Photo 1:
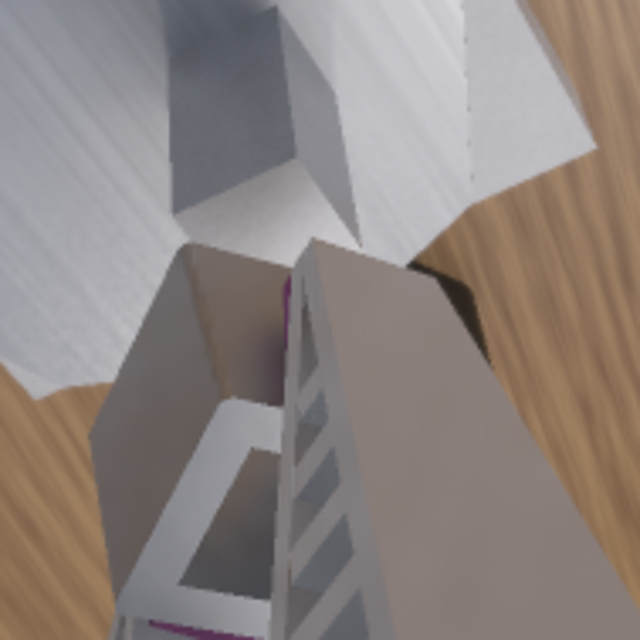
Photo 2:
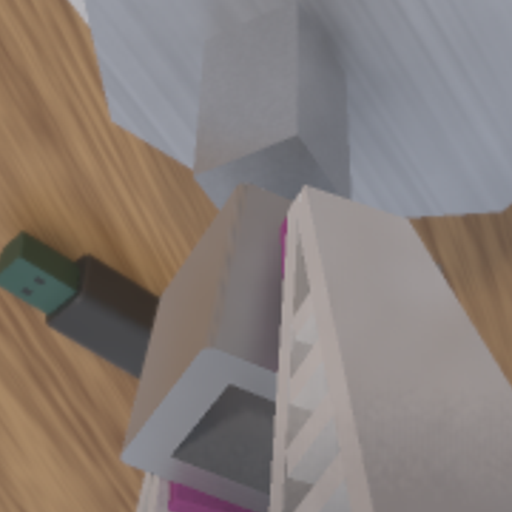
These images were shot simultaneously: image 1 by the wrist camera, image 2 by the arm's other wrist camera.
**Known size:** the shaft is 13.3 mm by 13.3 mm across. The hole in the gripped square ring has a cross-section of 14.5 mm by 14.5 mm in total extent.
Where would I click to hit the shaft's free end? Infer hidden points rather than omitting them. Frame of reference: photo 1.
(268, 233)

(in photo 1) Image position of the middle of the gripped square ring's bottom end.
(250, 369)

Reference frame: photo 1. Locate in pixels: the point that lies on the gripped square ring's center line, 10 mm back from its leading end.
(272, 446)

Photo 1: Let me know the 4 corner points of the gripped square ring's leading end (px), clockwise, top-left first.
(181, 237), (418, 297), (311, 486), (84, 439)

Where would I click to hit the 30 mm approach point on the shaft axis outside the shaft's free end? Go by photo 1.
(293, 478)

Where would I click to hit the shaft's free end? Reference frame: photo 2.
(273, 195)

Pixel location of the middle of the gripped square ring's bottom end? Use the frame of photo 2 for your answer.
(297, 282)

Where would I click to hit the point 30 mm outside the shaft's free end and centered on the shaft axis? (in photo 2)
(269, 408)

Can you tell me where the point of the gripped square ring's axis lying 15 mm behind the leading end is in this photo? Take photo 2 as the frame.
(276, 404)

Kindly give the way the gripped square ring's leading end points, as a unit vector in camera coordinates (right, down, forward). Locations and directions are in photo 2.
[0.17, -0.66, 0.73]

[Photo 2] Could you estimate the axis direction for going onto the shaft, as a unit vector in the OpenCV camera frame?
[0.04, -0.61, 0.79]

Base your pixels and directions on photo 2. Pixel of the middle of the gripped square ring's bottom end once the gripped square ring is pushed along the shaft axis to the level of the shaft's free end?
(296, 181)

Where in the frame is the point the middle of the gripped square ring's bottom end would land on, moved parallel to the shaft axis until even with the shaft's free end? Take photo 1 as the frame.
(240, 252)

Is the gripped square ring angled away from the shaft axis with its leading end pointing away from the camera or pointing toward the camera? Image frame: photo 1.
Away

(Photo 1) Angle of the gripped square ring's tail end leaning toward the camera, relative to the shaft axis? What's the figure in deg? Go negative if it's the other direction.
4

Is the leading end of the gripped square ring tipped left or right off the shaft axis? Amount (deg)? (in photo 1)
Left, 8°

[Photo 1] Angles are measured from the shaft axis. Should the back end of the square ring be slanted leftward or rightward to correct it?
It should be slanted leftward.

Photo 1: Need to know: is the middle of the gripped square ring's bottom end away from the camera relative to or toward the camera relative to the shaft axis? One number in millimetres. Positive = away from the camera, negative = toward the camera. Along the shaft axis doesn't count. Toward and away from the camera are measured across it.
2.0

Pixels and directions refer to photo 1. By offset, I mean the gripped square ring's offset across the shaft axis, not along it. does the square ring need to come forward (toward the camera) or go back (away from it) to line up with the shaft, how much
forward, 2.0 mm
